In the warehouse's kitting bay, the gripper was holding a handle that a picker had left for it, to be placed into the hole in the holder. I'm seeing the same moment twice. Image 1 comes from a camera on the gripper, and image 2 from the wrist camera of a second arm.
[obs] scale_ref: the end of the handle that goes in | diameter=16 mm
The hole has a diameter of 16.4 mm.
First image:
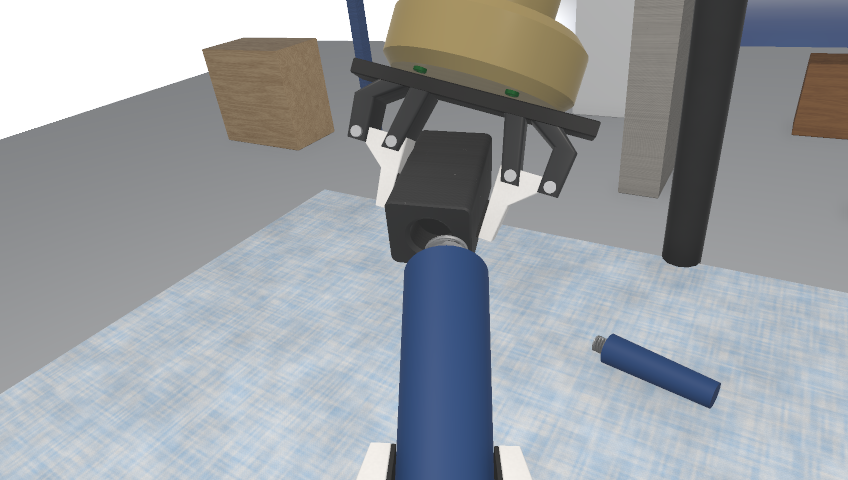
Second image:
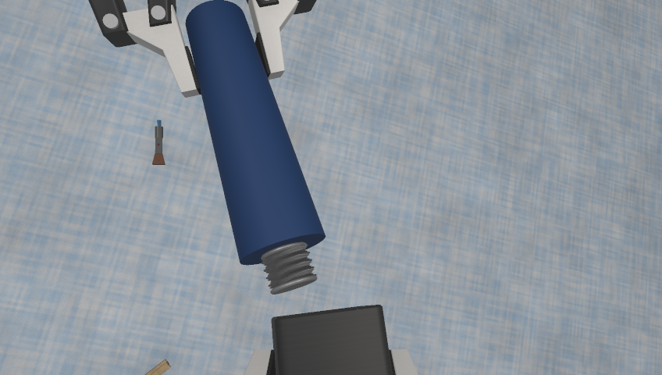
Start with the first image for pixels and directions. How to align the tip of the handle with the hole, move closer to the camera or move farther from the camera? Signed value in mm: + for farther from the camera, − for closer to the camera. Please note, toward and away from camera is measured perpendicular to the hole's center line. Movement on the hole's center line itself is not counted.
+5
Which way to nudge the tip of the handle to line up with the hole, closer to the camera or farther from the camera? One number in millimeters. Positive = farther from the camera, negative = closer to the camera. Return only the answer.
+5
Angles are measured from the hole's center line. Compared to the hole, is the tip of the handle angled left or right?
Left.
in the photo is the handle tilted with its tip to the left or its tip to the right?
left
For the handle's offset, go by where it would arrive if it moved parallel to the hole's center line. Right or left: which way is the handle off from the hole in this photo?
It's off to the right.
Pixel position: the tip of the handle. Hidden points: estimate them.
(446, 250)
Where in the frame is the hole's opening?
(430, 238)
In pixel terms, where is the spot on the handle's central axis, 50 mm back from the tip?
(445, 371)
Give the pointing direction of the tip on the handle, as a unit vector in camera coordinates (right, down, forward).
[0.04, -0.69, 0.73]
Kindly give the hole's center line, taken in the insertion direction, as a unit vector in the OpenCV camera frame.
[0.23, -0.63, 0.74]
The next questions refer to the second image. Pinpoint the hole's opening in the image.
(321, 311)
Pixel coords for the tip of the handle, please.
(294, 287)
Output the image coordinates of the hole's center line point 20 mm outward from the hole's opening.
(314, 249)
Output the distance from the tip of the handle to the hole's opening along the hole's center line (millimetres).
8 mm
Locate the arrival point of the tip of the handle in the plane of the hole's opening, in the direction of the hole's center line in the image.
(297, 314)
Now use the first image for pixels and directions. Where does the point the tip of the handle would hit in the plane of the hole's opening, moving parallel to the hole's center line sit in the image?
(450, 235)
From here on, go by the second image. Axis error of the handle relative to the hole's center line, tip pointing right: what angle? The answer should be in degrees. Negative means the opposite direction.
+11
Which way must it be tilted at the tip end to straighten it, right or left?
left
